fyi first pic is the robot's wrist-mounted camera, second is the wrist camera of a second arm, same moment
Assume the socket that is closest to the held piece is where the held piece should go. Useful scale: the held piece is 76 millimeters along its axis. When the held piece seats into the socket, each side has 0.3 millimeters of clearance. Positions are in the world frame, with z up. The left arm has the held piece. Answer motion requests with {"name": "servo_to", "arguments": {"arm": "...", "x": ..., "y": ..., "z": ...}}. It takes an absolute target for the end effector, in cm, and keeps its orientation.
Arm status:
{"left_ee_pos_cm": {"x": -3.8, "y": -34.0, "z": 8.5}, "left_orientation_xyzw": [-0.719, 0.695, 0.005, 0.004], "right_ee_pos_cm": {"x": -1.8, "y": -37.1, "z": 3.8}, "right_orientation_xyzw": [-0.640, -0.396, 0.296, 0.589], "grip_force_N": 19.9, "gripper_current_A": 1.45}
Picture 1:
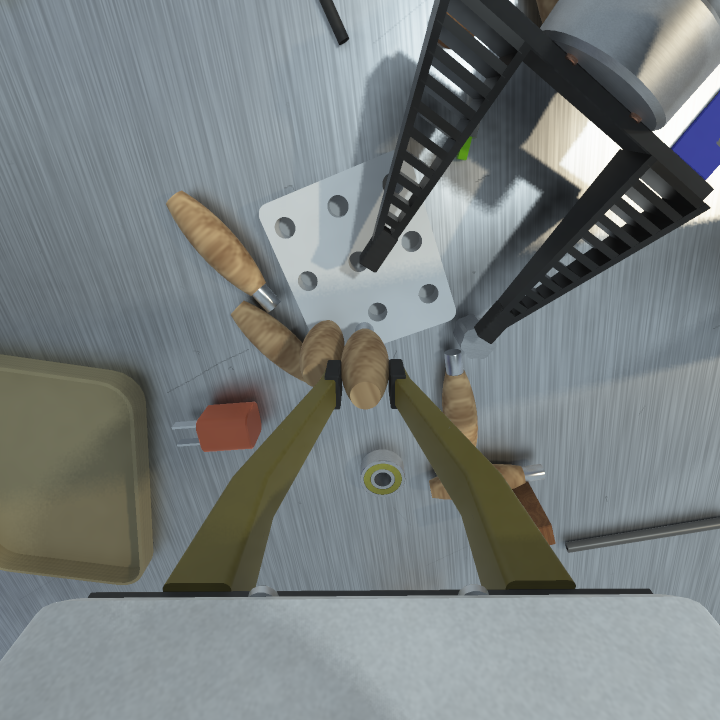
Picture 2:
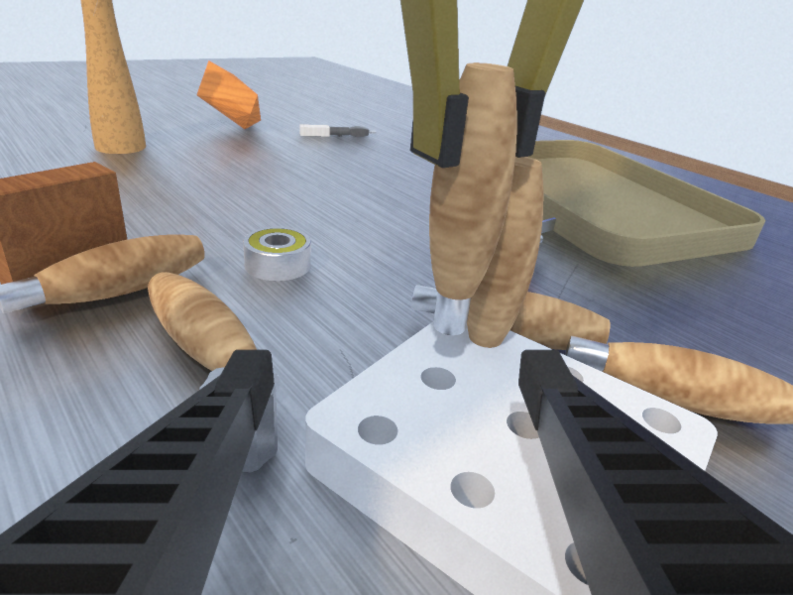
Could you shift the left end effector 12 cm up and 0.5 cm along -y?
{"name": "servo_to", "arguments": {"arm": "left", "x": -3.8, "y": -34.5, "z": 20.5}}
